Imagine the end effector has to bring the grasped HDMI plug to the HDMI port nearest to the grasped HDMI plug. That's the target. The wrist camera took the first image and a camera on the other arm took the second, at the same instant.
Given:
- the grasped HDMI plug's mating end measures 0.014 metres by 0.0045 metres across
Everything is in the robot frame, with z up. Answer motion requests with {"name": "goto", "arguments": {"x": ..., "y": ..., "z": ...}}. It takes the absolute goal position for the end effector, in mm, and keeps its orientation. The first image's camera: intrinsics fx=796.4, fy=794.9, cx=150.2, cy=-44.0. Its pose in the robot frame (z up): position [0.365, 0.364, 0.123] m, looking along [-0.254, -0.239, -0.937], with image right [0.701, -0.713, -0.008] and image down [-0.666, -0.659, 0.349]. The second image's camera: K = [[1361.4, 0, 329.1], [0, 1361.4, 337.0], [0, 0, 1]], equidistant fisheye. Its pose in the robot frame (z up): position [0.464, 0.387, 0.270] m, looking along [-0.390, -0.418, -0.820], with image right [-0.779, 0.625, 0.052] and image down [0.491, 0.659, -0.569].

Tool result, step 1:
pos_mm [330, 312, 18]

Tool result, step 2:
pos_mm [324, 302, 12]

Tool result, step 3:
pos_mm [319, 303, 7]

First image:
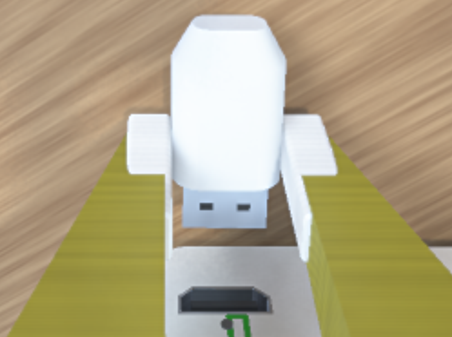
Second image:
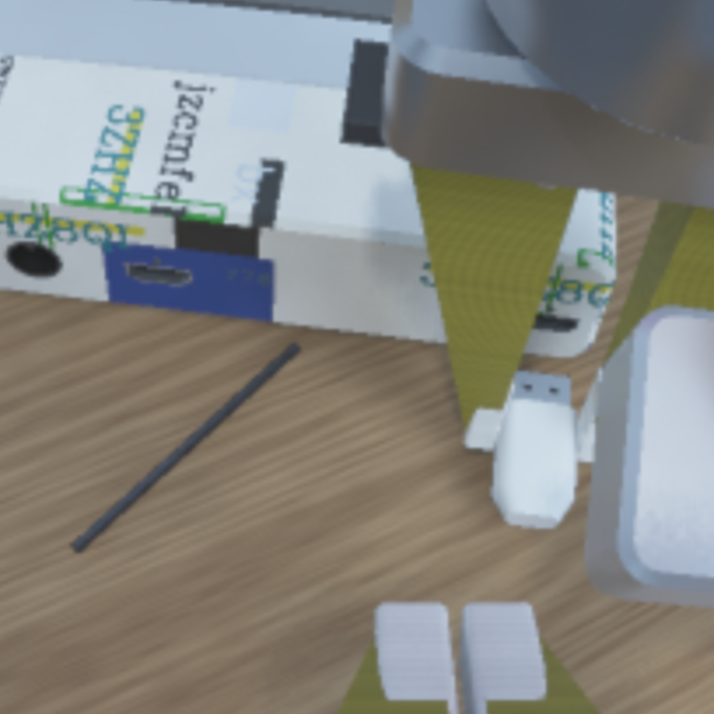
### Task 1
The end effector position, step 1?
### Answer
[330, 312, 18]

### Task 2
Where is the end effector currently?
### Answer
[319, 303, 7]
